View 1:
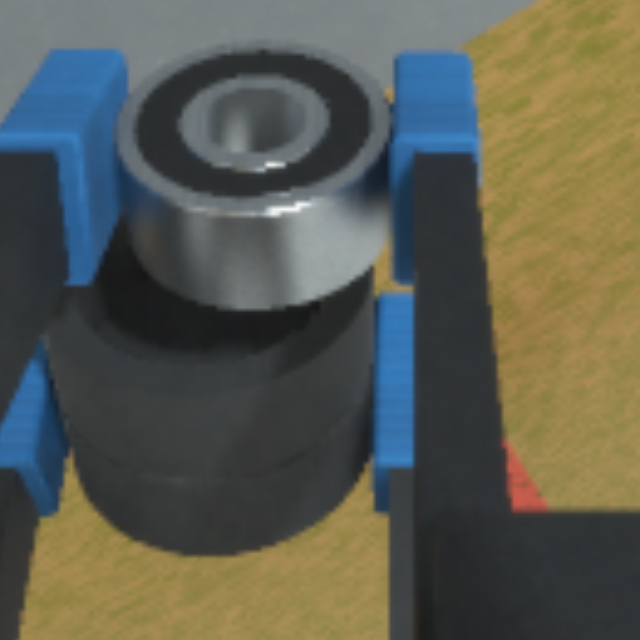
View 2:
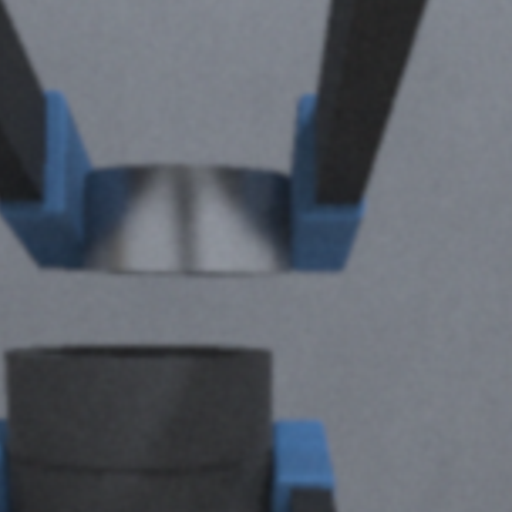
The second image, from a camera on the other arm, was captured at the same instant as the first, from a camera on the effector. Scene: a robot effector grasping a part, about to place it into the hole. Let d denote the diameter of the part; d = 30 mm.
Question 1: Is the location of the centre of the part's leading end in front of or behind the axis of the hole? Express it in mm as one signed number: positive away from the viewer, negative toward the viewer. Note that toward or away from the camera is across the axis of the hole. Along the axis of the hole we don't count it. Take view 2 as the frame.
-4.0
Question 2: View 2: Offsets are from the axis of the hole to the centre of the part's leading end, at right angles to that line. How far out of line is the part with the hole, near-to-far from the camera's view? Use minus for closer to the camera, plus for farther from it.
-4.0 mm
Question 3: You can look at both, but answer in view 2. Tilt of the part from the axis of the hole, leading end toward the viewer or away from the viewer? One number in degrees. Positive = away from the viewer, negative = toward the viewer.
0
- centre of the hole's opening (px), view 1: [206, 265]
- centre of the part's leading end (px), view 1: [262, 214]
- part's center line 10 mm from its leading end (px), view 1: [256, 146]
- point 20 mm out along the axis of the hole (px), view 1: [190, 138]
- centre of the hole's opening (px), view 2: [141, 350]
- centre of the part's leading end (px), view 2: [190, 273]
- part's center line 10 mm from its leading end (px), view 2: [189, 203]
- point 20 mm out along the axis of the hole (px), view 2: [138, 216]
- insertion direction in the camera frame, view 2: [-0.01, 0.98, 0.20]
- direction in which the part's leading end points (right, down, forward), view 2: [-0.01, 0.98, 0.20]
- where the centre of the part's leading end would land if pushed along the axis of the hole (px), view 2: [190, 352]
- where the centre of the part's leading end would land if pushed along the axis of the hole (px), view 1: [268, 285]
